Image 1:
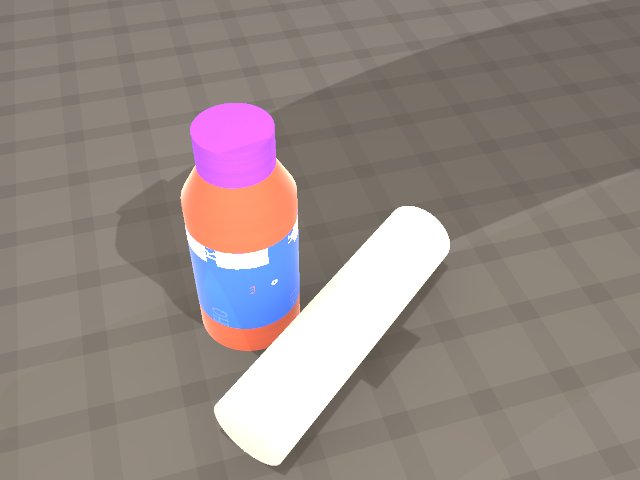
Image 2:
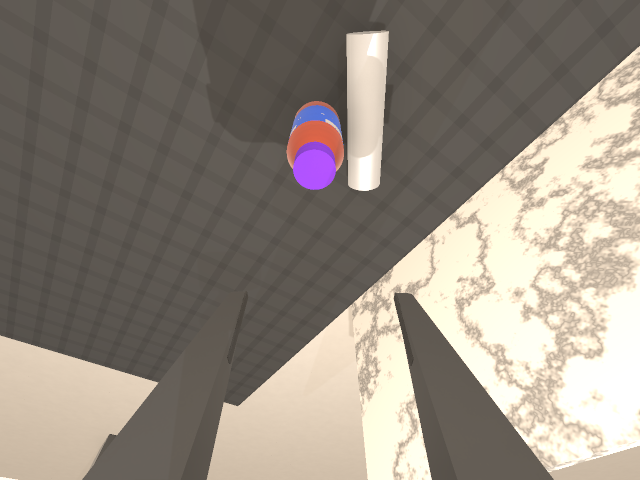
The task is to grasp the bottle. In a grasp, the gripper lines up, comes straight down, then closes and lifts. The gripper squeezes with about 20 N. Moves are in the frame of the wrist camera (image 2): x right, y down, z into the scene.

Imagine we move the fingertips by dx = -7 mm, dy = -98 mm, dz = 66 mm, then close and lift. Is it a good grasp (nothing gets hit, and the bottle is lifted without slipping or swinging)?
No.

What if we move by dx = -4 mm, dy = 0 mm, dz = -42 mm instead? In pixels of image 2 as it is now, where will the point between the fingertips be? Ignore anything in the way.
(309, 318)

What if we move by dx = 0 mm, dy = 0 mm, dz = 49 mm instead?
(320, 280)
